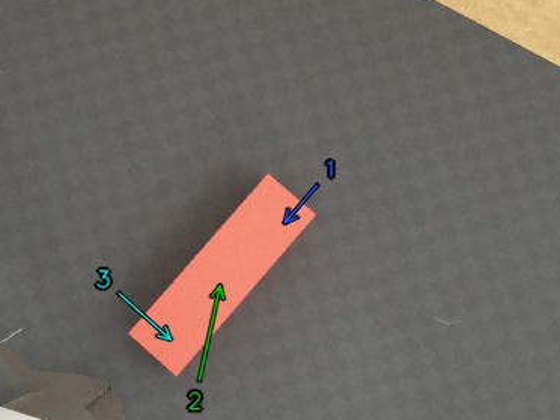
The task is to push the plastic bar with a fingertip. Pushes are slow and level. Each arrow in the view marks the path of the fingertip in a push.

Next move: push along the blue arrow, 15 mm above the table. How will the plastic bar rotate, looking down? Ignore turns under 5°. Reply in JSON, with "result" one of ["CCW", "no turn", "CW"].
{"result": "no turn"}
